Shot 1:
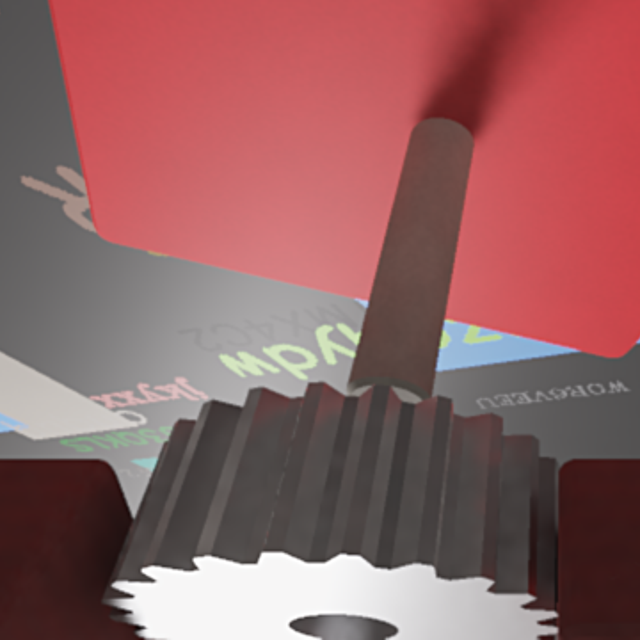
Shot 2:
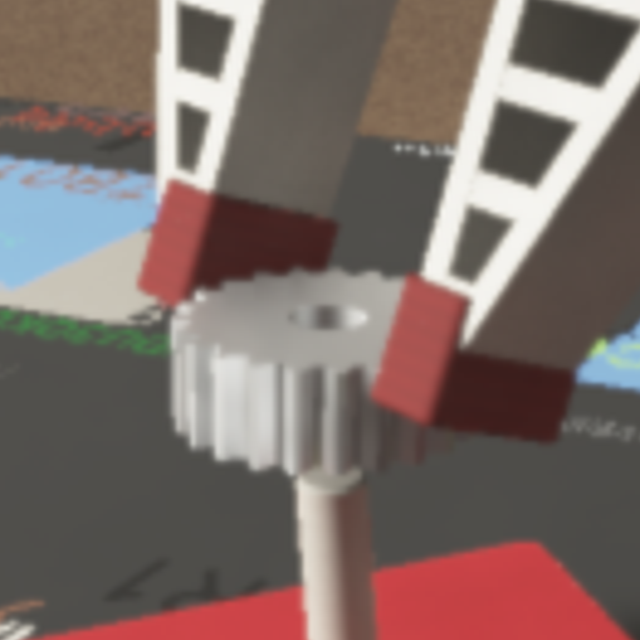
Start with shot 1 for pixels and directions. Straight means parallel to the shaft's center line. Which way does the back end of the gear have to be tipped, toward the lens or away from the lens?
Away from the lens
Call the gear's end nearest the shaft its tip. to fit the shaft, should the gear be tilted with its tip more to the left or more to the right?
right
